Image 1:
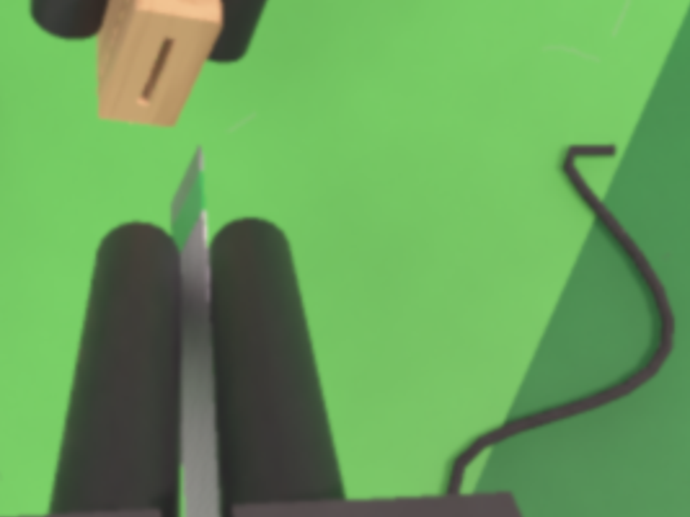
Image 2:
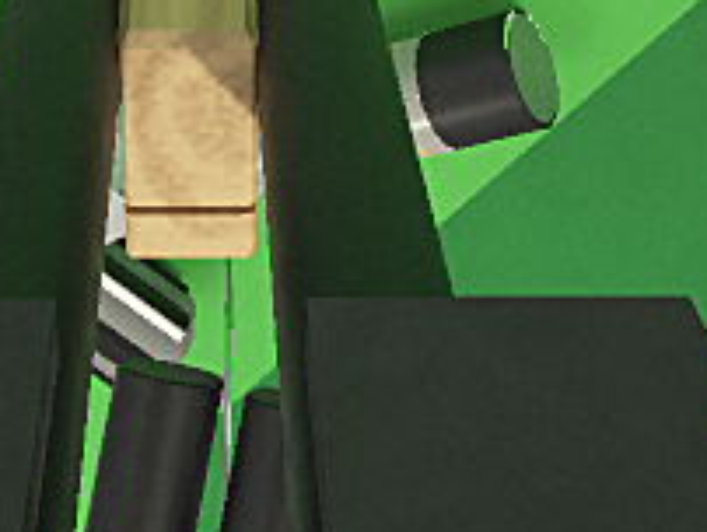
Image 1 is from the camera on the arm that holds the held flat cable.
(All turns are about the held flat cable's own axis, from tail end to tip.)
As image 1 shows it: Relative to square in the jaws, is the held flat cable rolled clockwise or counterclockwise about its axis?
Clockwise
